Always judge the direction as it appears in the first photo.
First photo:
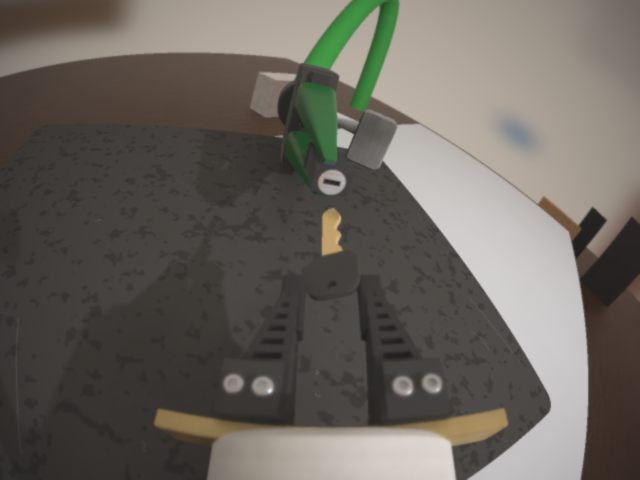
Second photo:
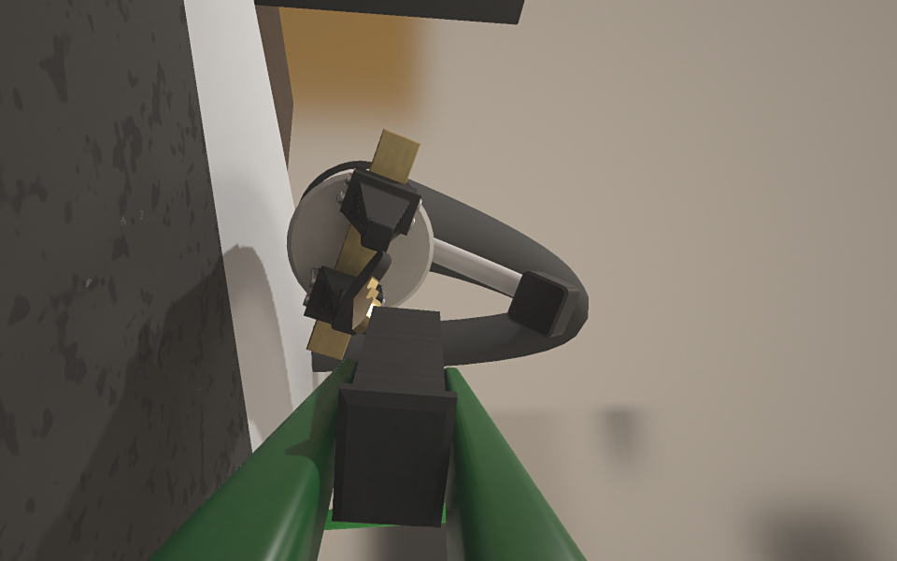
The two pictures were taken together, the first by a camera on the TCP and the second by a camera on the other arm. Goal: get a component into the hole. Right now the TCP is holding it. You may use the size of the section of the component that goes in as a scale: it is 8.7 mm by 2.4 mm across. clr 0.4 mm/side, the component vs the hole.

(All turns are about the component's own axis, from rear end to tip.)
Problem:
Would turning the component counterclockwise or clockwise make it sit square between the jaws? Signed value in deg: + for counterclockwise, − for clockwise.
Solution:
-18
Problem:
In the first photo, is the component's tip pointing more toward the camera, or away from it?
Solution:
away
